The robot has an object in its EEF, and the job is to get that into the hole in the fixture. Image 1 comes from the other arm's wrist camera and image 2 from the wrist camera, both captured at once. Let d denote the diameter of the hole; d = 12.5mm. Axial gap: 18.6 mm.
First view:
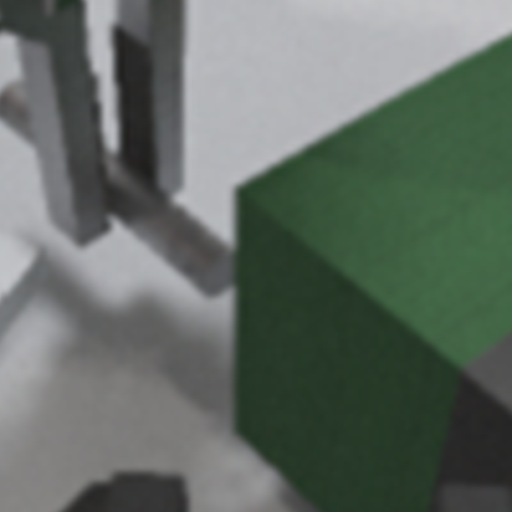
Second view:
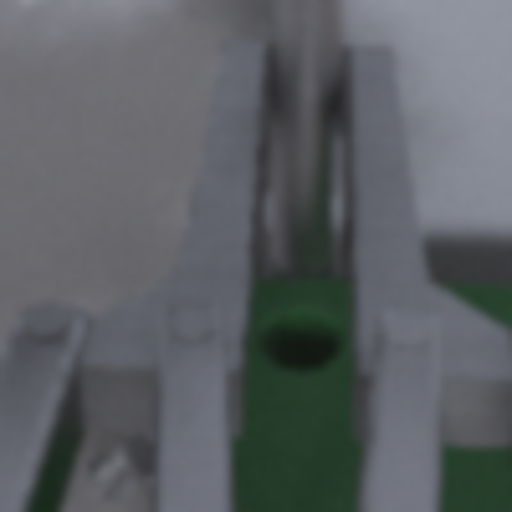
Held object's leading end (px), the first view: (223, 275)
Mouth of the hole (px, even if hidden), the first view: (297, 338)
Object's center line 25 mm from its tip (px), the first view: (132, 198)
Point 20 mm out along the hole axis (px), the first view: (217, 270)
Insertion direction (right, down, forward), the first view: [0.66, 0.63, -0.41]
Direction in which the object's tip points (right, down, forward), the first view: [0.66, 0.63, -0.41]
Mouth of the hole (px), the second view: (300, 337)
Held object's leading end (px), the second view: (302, 252)
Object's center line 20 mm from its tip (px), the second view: (305, 149)
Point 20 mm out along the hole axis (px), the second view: (302, 245)
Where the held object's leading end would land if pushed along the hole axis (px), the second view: (300, 337)
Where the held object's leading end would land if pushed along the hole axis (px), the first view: (297, 338)
